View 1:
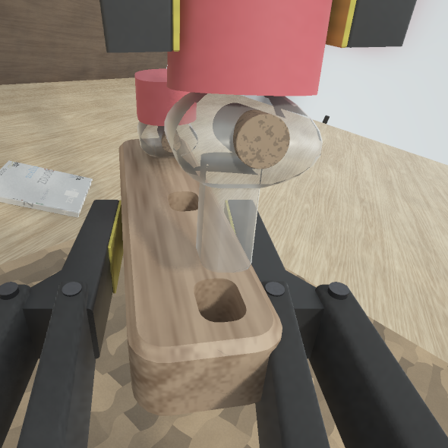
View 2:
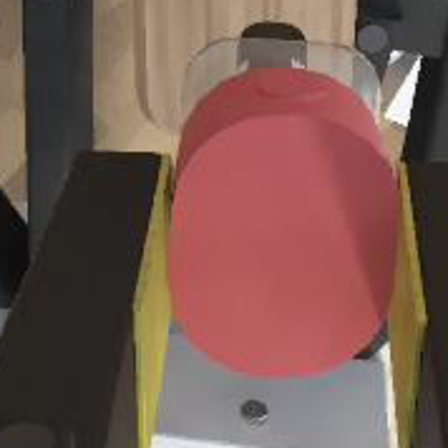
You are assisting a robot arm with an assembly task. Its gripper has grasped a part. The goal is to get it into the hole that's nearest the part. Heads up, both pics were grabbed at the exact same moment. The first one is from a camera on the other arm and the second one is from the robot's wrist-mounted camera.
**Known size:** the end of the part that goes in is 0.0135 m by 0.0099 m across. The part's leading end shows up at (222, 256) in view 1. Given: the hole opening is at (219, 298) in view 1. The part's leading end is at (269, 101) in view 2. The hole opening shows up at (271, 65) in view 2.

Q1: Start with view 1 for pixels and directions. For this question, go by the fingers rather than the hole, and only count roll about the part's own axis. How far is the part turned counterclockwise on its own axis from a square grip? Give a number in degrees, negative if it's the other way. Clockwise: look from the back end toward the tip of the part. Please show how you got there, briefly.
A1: Across its tip, its midline runs from (199, 257) to (244, 256)
Square in the fingers, that would run from (199, 257) to (244, 255)
So it's rolled about 2° clockwise
Answer: -2

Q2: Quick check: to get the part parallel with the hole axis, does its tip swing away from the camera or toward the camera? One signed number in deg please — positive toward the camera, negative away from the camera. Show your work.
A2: If it were straight, the part would be seen about 54° from end-on
It's seen about 63° from end-on
Its back end leans 63 - 54 = 9° away from the camera, so its tip points toward the camera
Answer: -9

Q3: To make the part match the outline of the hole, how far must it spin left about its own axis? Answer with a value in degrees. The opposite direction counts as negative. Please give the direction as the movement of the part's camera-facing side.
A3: -3
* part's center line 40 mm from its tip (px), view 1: (240, 39)
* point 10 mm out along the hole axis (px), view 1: (221, 261)
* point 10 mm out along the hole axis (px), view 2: (270, 96)
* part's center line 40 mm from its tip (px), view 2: (281, 220)
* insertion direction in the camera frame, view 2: [0.02, -0.51, 0.86]
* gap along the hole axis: 11.4 mm
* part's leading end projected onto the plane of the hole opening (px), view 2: (271, 66)
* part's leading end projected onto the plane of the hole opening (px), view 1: (219, 299)
